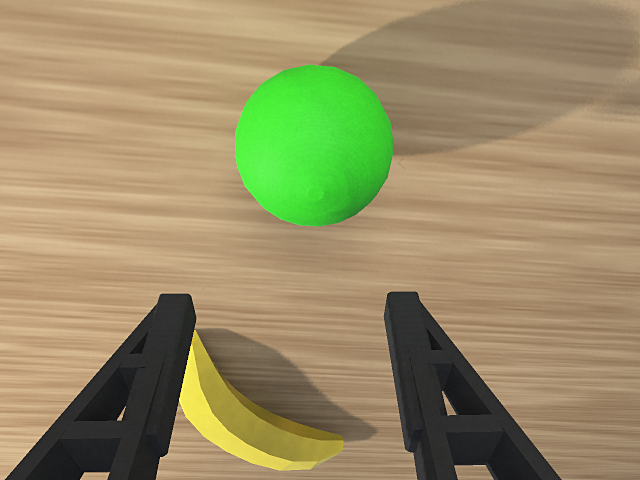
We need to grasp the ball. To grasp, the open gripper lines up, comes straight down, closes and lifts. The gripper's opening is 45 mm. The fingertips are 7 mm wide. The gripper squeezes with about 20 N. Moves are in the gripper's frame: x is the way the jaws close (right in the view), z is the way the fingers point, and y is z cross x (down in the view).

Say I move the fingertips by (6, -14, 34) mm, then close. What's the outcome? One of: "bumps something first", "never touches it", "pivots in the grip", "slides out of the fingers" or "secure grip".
secure grip

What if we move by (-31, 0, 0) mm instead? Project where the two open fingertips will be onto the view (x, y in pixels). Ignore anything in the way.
(62, 307) and (256, 305)

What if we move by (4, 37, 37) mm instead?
(240, 294) and (370, 293)

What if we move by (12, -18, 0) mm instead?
(236, 251) and (447, 250)

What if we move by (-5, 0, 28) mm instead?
(194, 230) and (355, 229)

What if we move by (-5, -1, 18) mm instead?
(187, 252) and (359, 251)

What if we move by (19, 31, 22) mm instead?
(283, 316) and (426, 315)

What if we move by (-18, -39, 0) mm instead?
(59, 161) and (310, 161)
